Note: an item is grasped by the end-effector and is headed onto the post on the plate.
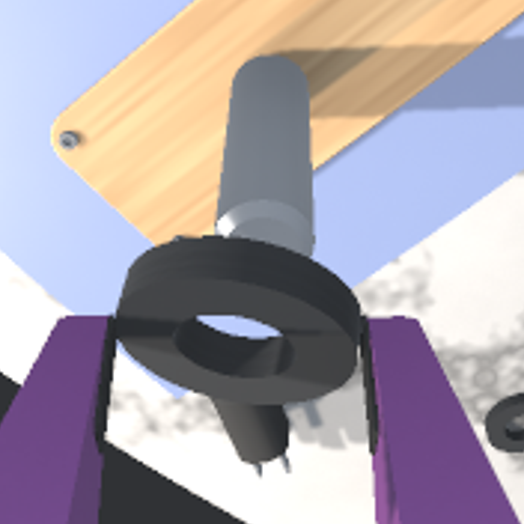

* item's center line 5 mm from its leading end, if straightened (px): (241, 328)
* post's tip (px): (263, 249)
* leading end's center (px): (242, 306)
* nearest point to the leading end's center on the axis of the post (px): (260, 329)
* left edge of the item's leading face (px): (126, 286)
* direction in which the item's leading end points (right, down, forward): [0.16, -0.65, 0.74]
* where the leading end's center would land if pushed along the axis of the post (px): (247, 228)
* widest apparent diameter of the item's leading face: 239 px
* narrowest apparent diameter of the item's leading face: 124 px
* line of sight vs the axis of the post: 35 deg

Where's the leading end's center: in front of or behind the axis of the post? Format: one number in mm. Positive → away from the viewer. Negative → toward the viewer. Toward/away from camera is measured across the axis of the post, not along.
-4.1

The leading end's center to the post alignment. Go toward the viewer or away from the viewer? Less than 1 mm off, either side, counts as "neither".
away

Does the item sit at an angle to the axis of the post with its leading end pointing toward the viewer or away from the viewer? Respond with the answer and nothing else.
toward

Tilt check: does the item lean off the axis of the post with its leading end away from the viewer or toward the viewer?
toward
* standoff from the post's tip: 20.0 mm

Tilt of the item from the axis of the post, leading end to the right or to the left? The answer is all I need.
right
